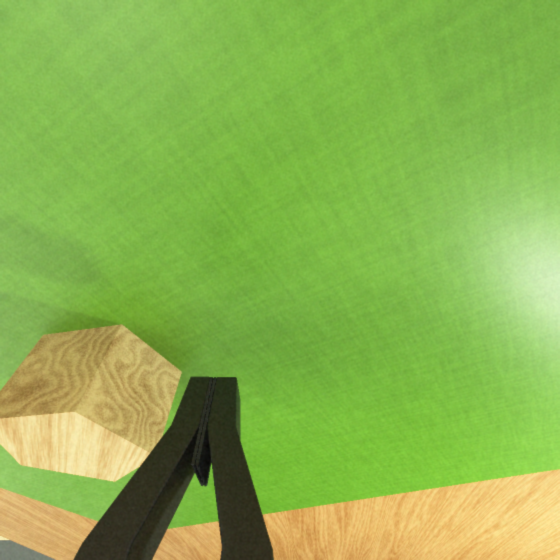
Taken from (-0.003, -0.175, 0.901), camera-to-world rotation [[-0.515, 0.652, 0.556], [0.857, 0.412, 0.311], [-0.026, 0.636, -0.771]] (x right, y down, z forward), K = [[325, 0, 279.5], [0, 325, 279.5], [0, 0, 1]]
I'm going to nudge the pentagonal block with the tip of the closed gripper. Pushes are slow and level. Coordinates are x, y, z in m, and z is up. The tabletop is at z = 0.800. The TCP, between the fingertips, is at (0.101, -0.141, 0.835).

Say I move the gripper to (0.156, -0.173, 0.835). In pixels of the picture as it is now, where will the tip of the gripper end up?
(97, 426)

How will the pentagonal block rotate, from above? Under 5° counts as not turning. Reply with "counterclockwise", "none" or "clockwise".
none
